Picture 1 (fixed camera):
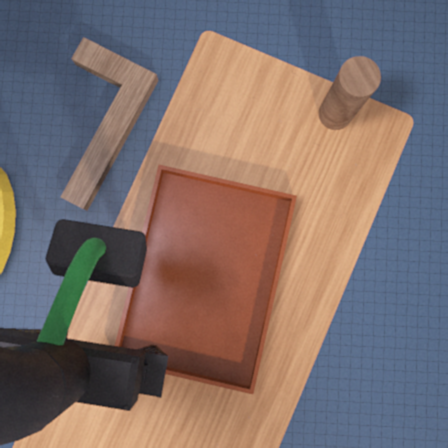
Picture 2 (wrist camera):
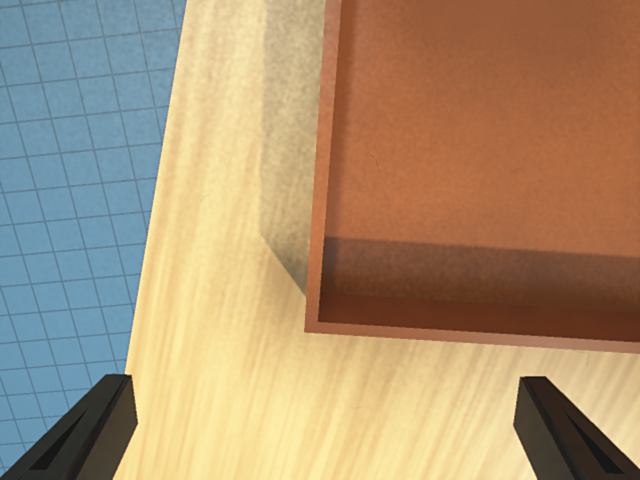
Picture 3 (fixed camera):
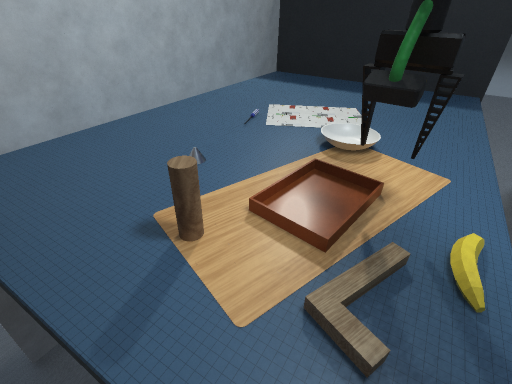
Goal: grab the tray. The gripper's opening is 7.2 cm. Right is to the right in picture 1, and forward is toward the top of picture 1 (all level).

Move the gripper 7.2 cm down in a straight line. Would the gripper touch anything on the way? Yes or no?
No
